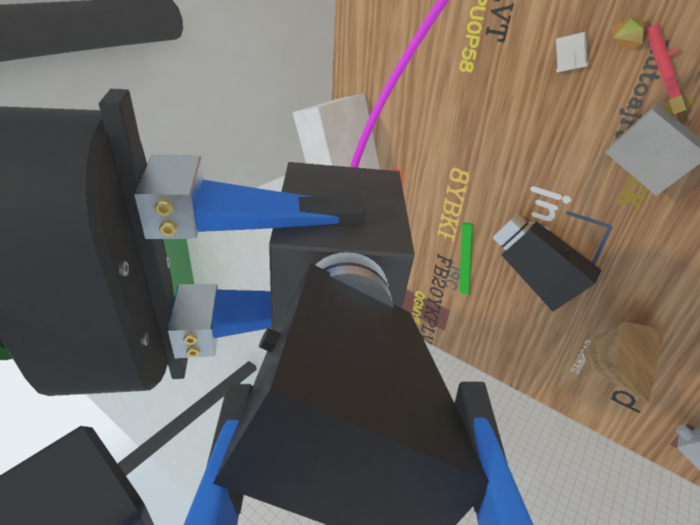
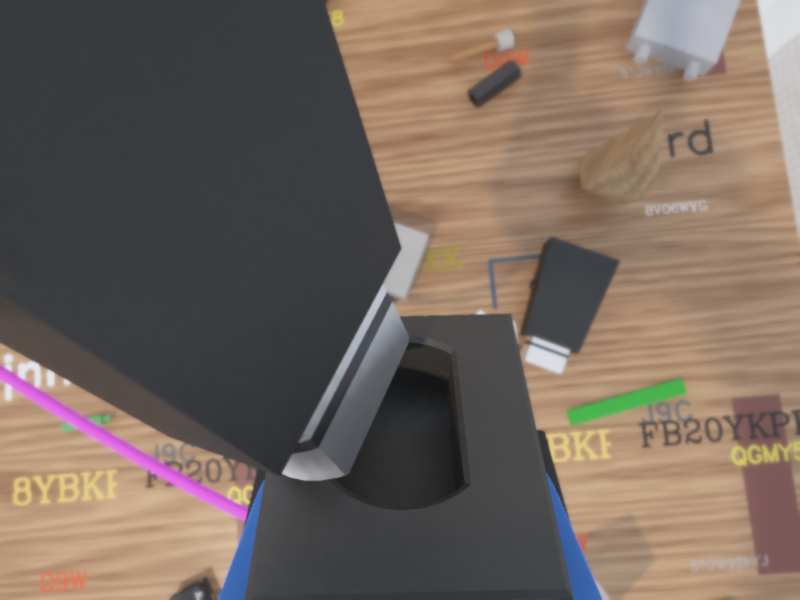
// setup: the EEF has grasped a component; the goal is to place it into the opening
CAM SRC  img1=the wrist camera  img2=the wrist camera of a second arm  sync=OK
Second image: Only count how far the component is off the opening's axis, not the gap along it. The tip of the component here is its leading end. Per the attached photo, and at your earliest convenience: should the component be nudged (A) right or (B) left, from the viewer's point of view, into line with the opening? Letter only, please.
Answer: A

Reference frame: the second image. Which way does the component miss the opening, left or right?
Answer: left

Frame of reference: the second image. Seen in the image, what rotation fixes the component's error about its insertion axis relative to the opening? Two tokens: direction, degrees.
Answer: anticlockwise 24

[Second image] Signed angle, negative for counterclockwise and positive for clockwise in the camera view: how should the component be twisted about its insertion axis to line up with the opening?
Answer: -24°

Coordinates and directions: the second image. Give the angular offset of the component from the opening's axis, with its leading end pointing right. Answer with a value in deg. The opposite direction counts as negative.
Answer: 17
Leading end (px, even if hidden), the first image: [346, 289]
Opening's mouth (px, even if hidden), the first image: [345, 297]
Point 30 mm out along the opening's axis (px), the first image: [344, 361]
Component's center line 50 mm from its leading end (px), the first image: [350, 380]
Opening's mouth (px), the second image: [402, 411]
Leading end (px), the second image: [338, 393]
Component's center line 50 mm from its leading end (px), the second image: [119, 108]
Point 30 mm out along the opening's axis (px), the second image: [399, 289]
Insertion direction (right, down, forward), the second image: [0.02, 0.68, 0.74]
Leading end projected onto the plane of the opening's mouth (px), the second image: [342, 416]
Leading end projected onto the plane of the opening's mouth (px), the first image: [346, 276]
